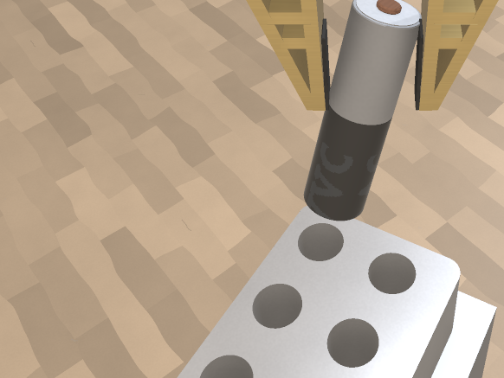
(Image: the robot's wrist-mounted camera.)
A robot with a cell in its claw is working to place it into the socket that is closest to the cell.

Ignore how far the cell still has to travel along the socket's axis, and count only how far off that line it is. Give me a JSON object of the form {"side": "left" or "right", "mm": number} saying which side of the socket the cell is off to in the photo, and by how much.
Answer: {"side": "left", "mm": 3.3}
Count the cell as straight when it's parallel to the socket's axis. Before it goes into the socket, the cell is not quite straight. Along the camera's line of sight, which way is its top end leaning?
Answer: Away from the camera
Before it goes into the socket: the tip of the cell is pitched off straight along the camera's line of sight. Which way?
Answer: Toward the lens
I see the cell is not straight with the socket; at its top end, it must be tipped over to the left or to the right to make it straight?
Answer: It must be tipped to the left.
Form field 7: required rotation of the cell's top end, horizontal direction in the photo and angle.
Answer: Left, 14°
